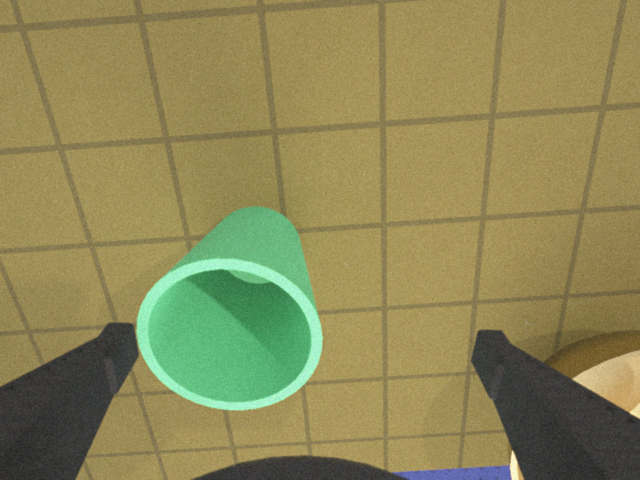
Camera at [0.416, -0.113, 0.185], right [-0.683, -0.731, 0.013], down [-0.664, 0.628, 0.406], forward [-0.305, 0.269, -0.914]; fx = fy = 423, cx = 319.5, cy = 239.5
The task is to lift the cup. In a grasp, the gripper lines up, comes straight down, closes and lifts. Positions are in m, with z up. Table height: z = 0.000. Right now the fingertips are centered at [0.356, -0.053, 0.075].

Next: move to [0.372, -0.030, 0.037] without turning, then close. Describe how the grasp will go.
It's held firmly, and lifts cleanly.
